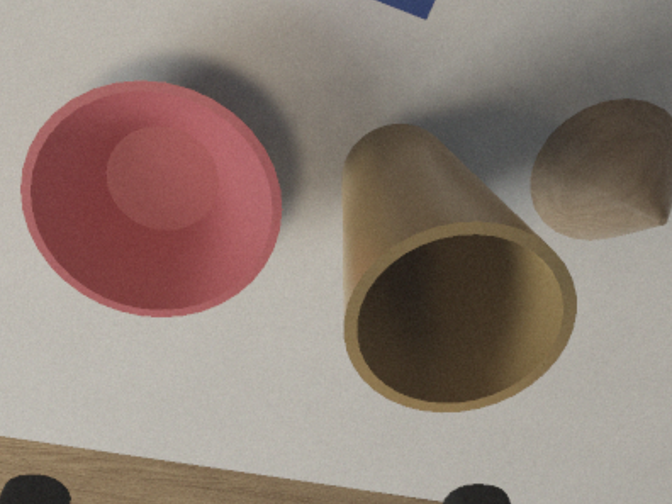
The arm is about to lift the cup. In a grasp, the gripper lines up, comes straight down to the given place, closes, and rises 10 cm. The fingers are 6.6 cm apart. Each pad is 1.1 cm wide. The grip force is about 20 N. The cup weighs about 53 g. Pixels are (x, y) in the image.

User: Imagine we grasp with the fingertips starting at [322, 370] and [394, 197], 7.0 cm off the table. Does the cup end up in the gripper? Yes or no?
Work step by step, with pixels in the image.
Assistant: Way in: a finger hits the cup at [441, 236].
Answer: No
